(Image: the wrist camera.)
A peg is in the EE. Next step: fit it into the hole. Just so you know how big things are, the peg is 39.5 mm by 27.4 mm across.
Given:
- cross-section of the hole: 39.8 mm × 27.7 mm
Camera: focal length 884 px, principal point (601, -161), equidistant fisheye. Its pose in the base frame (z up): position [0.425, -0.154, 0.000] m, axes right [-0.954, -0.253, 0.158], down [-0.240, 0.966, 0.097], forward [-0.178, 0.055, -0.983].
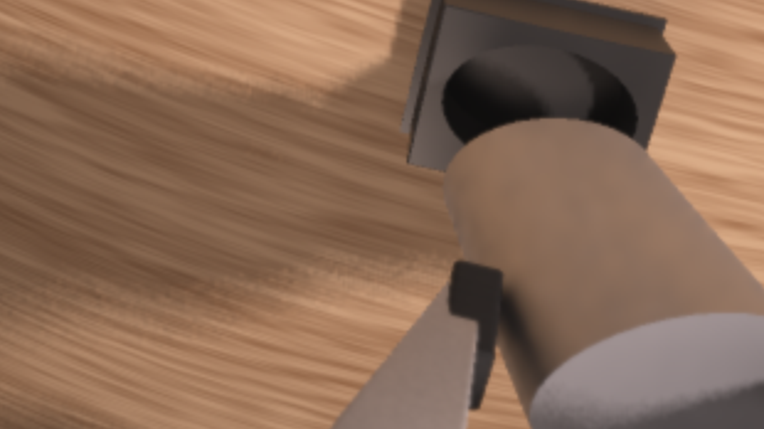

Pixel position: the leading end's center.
(555, 189)
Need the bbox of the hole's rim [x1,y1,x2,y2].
[441, 45, 637, 175]
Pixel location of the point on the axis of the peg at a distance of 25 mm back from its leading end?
(603, 269)
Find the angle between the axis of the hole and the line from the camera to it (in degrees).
24
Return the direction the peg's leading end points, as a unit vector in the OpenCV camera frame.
[-0.33, -0.14, 0.93]
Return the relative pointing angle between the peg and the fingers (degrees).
17
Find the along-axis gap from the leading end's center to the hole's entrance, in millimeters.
26.2
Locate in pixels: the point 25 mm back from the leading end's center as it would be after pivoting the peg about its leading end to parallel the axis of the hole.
(574, 267)
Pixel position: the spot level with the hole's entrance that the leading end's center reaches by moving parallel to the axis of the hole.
(540, 128)
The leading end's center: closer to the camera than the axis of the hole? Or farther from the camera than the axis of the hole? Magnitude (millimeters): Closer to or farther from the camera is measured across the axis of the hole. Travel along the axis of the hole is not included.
3.4 mm farther
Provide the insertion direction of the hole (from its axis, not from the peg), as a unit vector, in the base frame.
[0.00, 0.00, -1.00]
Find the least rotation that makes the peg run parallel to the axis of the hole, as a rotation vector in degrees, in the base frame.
[0, 10, 0]
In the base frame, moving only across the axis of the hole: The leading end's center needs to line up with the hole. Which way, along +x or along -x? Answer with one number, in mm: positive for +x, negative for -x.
0.7
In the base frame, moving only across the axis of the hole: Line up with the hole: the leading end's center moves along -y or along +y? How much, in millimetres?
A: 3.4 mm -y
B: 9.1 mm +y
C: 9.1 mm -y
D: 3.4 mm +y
A
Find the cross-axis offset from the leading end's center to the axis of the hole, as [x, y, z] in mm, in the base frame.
[0.7, -3.4, 0.0]
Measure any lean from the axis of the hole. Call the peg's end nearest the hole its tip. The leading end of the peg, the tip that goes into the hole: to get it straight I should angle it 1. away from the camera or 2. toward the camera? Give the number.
1
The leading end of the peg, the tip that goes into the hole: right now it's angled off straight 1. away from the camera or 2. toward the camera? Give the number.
2
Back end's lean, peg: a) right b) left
a
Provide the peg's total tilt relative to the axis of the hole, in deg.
10
